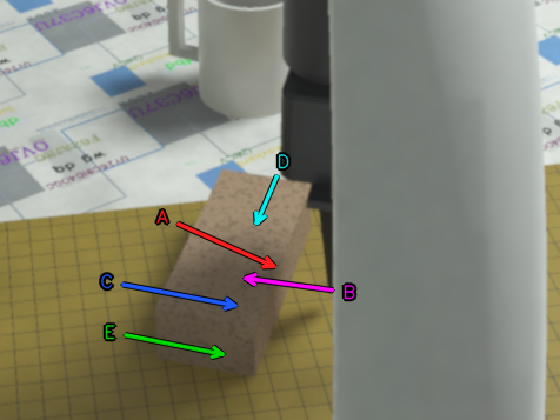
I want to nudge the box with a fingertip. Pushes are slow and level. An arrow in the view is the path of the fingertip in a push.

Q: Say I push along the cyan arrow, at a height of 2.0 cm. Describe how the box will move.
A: It slides along with almost no turn.
